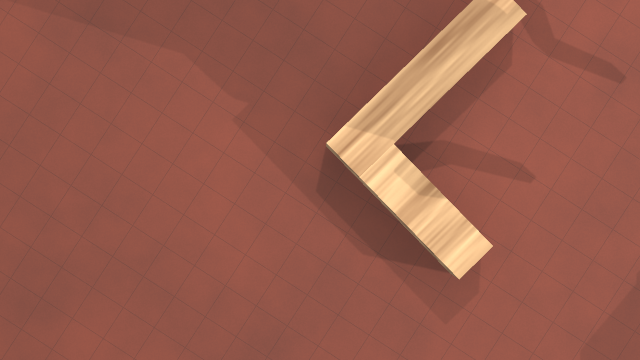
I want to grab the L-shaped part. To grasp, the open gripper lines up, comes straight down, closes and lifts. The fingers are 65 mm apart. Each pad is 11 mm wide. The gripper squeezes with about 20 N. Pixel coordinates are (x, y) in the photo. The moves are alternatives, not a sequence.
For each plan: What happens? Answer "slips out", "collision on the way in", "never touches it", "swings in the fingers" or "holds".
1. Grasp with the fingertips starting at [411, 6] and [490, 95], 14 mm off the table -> holds
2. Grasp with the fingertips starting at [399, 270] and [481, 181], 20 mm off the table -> holds
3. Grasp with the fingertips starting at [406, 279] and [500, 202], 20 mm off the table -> holds
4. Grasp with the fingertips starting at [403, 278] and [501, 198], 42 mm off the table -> never touches it
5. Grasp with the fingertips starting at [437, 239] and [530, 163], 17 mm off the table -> collision on the way in
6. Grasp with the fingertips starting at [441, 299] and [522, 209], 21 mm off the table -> holds
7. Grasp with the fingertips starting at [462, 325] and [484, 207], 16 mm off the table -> slips out
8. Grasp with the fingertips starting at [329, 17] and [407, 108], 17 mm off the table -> collision on the way in
